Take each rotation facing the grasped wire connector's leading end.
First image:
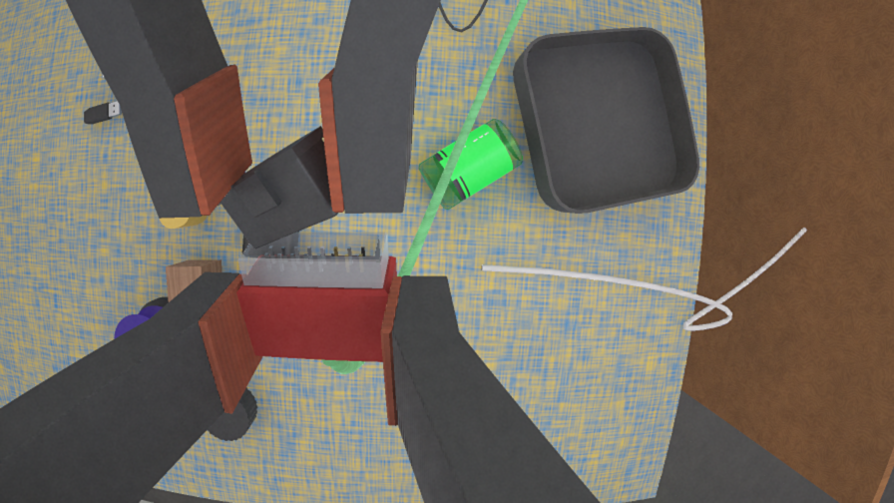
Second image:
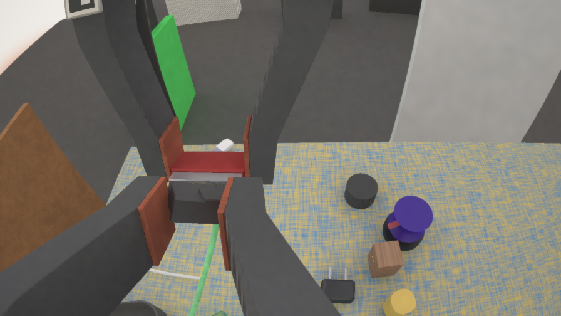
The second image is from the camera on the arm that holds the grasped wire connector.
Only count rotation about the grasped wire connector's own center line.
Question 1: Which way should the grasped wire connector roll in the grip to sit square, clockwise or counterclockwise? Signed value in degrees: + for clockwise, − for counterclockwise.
23.3
